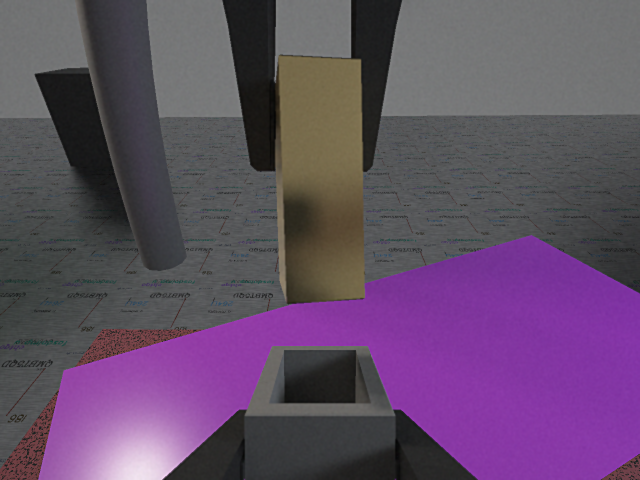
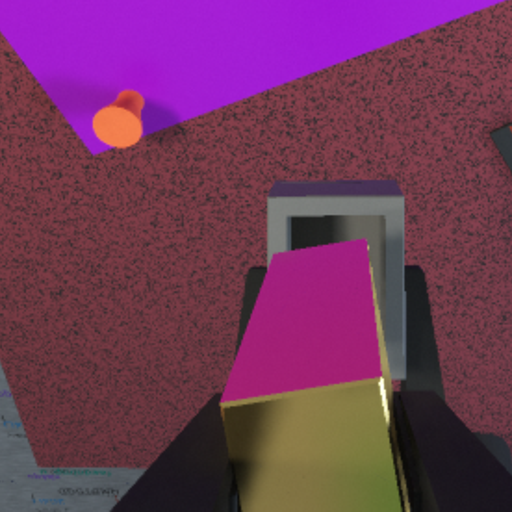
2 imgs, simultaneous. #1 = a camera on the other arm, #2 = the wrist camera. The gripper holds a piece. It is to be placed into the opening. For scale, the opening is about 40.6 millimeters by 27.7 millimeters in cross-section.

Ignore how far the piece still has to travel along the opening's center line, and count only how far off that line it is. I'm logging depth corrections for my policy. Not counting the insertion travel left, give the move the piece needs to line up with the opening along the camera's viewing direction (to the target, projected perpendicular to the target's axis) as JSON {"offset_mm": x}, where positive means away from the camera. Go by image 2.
{"offset_mm": 2.0}
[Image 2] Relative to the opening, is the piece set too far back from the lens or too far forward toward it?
Too far forward toward the lens, 2.0 mm.
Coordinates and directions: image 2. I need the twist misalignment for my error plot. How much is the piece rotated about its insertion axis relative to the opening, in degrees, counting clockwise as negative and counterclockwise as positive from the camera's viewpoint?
9.6°
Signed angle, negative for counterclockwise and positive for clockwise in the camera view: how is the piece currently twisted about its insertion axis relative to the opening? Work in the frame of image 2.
-9.6°
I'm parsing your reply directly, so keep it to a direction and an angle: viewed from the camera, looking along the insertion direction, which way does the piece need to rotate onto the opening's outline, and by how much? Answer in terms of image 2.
clockwise 9.6°
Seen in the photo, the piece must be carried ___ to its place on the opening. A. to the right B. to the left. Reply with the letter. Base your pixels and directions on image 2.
A
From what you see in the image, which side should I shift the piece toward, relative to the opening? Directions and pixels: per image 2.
The right
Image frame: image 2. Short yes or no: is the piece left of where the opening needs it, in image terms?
Yes
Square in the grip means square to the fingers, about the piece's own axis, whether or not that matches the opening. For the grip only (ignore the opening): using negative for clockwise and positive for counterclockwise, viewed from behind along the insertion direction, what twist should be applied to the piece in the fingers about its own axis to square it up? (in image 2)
-9.7°
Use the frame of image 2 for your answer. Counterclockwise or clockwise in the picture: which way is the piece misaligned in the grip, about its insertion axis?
counterclockwise
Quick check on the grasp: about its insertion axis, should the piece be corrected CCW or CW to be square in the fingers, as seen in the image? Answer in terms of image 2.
CW
